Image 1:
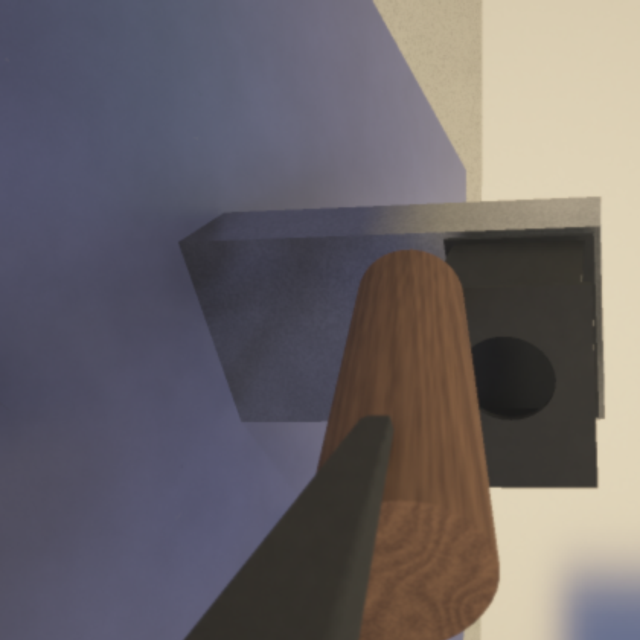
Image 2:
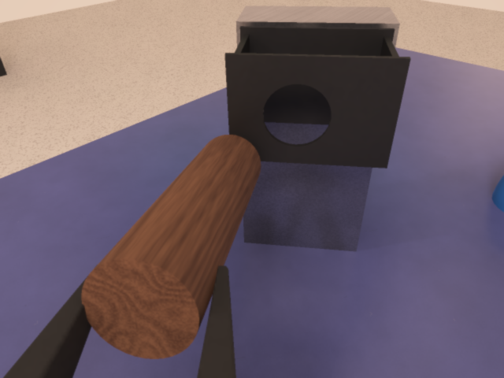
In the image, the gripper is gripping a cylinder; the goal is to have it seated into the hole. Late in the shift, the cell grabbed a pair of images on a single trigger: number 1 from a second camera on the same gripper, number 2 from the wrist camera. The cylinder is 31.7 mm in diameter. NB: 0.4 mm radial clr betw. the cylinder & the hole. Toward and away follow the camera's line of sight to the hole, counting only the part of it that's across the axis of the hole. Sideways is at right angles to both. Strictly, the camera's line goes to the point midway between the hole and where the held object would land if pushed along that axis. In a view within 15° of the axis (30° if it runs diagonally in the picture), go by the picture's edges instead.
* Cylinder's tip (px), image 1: (411, 299)
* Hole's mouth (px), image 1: (506, 379)
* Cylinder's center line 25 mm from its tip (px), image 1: (409, 334)
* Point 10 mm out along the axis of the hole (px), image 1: (503, 396)
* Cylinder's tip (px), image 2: (230, 164)
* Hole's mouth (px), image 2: (296, 116)
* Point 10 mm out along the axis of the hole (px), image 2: (295, 126)
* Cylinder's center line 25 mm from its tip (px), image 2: (219, 182)
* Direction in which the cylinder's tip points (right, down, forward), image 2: [0.16, -0.38, 0.91]
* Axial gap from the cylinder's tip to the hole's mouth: 5.1 mm
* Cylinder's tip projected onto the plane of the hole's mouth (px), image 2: (232, 159)
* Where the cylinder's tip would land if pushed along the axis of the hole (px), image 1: (415, 292)
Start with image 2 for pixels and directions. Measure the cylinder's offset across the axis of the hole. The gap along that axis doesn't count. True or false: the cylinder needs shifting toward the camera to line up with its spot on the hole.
True
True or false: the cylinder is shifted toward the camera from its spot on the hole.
False
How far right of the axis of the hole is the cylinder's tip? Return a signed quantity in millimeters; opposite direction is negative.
-26.9
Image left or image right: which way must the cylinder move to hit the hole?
Image right
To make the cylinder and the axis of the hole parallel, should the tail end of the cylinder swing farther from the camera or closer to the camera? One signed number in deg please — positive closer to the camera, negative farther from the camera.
-13.0
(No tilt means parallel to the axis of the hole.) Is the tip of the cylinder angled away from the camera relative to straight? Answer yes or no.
yes
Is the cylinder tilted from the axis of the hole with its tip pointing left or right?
Right
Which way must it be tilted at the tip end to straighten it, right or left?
left
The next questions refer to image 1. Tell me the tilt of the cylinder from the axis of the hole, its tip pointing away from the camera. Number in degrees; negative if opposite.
7.2
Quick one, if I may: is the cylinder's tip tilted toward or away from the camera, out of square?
Away
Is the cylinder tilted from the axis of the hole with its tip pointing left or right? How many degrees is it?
11.5° left
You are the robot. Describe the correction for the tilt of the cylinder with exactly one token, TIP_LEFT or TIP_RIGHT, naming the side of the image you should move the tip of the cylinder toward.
TIP_RIGHT
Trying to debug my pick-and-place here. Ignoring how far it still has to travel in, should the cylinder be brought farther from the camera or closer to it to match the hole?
Farther
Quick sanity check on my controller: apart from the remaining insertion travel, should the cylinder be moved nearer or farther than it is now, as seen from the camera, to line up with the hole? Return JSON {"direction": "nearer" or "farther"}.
{"direction": "farther"}
